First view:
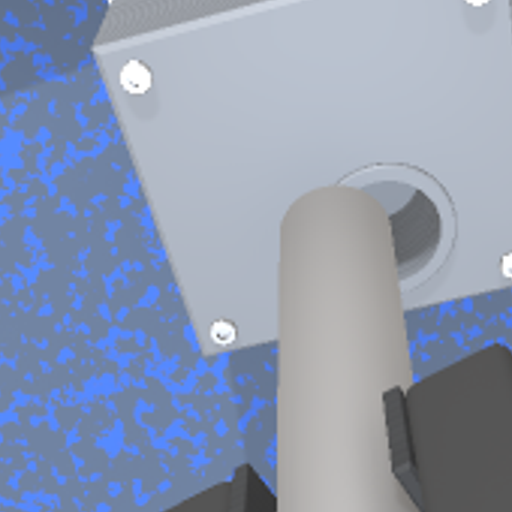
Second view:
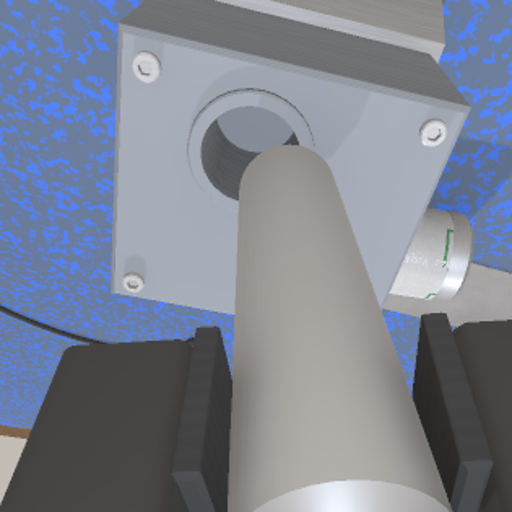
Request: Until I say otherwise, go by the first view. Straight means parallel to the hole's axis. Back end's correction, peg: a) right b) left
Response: a

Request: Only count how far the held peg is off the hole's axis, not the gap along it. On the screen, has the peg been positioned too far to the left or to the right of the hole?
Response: It has been positioned too far to the left.

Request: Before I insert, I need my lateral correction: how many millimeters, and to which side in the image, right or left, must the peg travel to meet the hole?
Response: 8 mm, right

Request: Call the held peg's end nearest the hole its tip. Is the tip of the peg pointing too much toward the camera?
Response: Yes

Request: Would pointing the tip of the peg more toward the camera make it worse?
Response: Yes

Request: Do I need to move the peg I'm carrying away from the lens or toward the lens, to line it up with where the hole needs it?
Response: I need to move it away from the lens.

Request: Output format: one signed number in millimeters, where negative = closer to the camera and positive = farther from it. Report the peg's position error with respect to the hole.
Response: -4

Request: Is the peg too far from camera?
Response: No
